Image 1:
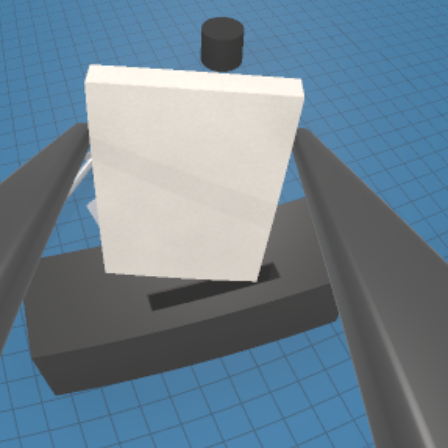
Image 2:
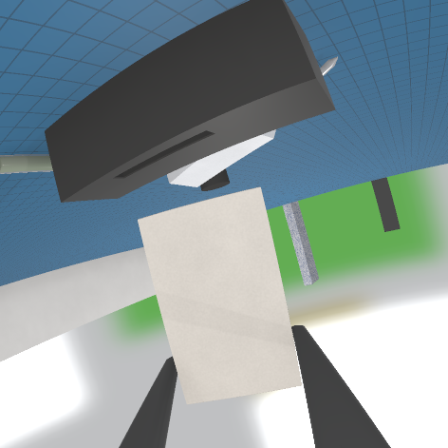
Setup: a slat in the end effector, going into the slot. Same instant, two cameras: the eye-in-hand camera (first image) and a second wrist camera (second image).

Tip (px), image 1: (181, 270)
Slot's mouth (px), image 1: (214, 286)
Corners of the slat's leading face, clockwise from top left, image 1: (107, 256), (255, 265), (256, 281), (105, 273)
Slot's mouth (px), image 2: (160, 156)
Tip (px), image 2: (198, 202)
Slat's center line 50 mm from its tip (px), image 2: (231, 341)
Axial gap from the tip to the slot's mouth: 23.5 mm
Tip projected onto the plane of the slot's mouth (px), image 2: (179, 141)
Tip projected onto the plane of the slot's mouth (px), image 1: (182, 307)
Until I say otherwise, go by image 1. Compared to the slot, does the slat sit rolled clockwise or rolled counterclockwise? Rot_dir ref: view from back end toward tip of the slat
Clockwise
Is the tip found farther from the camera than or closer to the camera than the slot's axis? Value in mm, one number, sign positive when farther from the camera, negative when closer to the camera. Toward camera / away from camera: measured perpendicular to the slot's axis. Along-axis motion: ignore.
-8.4
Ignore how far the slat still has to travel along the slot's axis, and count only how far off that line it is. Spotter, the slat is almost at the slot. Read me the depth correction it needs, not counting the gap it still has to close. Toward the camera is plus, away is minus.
-8.4 mm
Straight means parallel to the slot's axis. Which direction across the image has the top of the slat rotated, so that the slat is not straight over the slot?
Right
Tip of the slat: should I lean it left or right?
Right.
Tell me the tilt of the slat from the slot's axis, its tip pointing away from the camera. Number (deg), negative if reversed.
0.2
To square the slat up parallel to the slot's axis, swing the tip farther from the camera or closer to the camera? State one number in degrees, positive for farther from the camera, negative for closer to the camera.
-0.2
